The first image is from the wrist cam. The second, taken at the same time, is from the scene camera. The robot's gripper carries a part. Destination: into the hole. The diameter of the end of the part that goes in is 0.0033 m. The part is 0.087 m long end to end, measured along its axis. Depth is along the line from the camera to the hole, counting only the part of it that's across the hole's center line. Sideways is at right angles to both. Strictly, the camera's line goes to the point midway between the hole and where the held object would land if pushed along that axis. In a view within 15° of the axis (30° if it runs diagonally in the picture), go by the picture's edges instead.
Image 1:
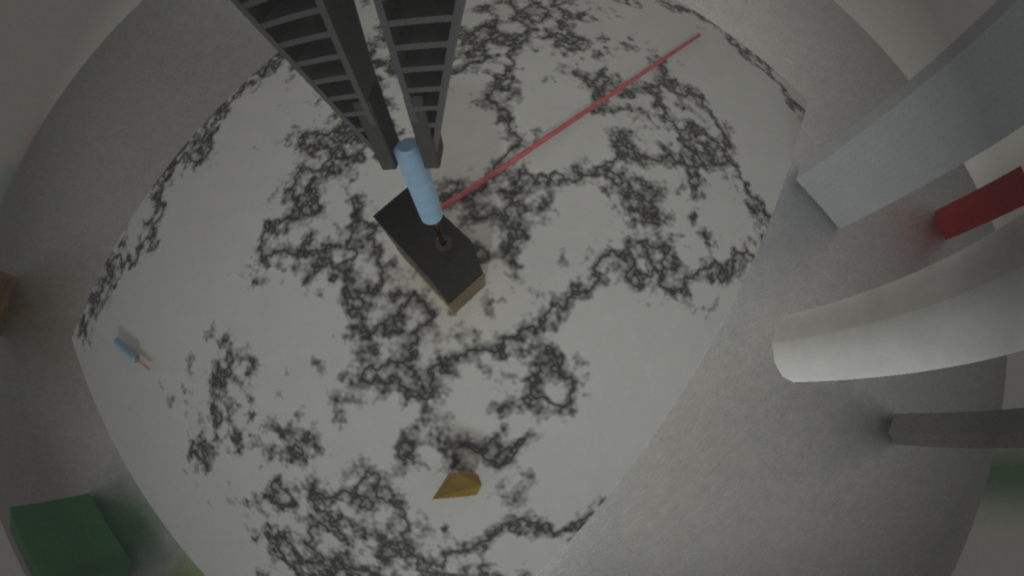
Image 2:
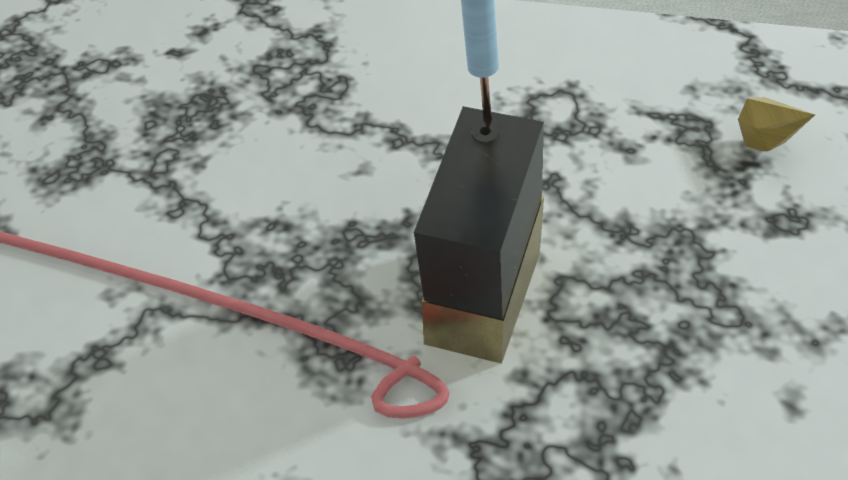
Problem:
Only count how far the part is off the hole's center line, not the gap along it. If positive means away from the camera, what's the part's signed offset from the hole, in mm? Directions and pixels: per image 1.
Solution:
-1 mm

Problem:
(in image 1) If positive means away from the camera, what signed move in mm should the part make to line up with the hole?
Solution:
+1 mm

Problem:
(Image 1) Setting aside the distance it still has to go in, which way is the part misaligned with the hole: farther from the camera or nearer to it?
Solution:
Nearer

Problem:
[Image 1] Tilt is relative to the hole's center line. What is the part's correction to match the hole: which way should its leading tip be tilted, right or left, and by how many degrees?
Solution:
Right, 3 degrees

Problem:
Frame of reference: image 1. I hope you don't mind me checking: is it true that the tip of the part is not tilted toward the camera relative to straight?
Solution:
Yes

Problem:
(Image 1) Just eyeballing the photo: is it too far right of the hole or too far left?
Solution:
It's too far left.

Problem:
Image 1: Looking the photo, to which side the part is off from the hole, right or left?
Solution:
Left

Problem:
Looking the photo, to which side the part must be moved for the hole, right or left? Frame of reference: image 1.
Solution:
Right
